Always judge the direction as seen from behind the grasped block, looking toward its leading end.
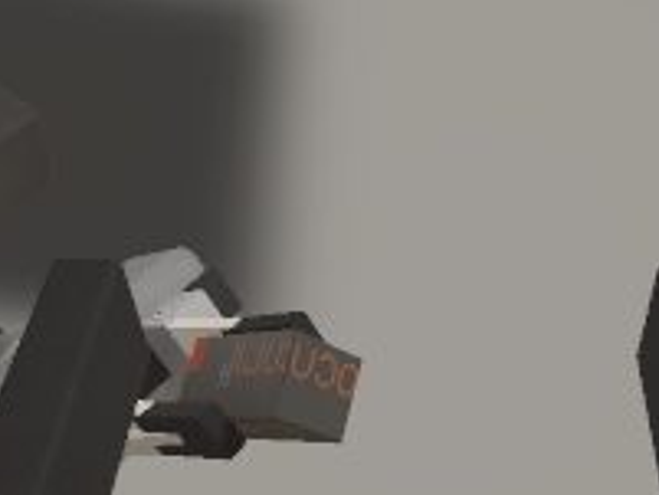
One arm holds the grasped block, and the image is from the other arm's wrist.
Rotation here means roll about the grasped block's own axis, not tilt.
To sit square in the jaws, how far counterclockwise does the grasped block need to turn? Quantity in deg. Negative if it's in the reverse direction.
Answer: 31
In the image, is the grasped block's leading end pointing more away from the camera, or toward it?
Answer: toward
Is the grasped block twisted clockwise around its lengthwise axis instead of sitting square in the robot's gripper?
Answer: yes
